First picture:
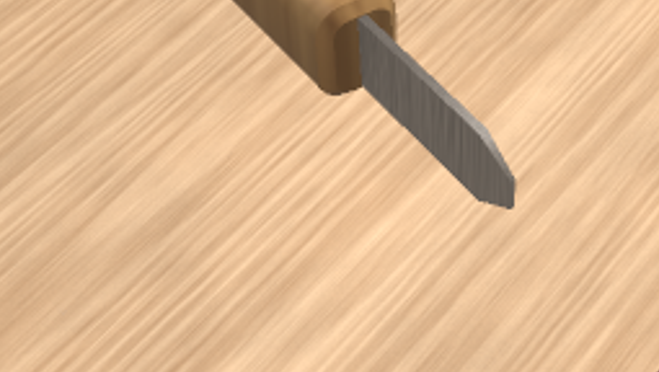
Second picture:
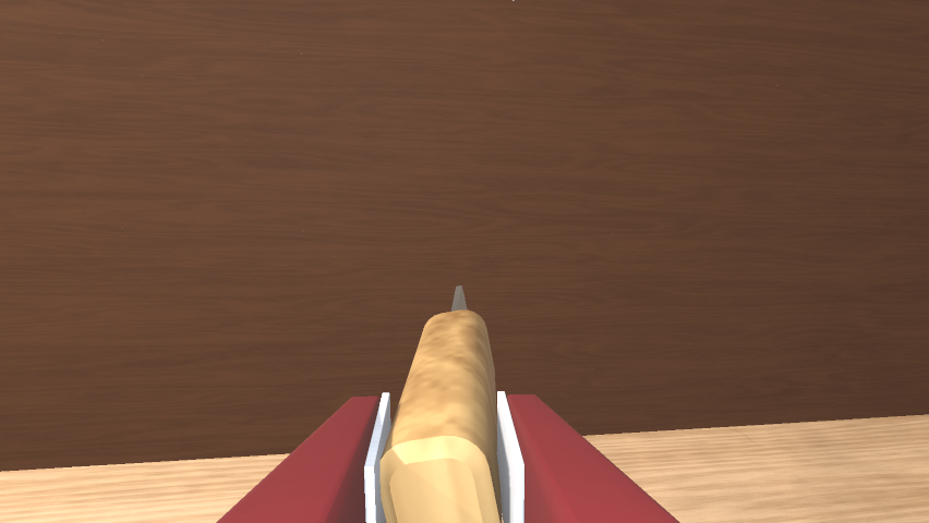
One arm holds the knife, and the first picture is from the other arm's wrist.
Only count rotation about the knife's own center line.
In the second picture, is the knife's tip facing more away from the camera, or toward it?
Away

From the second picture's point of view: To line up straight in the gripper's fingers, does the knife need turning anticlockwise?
No
